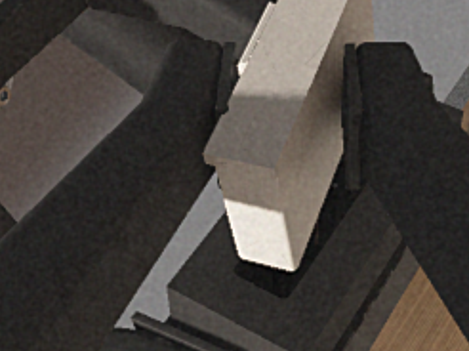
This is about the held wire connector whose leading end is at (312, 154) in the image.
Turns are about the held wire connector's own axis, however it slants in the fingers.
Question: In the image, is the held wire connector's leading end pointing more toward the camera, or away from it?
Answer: Away

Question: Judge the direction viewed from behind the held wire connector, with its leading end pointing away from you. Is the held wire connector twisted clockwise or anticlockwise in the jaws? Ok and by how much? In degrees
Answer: Clockwise, 19°

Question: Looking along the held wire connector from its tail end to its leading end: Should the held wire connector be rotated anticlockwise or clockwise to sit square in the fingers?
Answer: Anticlockwise

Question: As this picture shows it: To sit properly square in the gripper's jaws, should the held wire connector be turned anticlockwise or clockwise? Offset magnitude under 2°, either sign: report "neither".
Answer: Anticlockwise
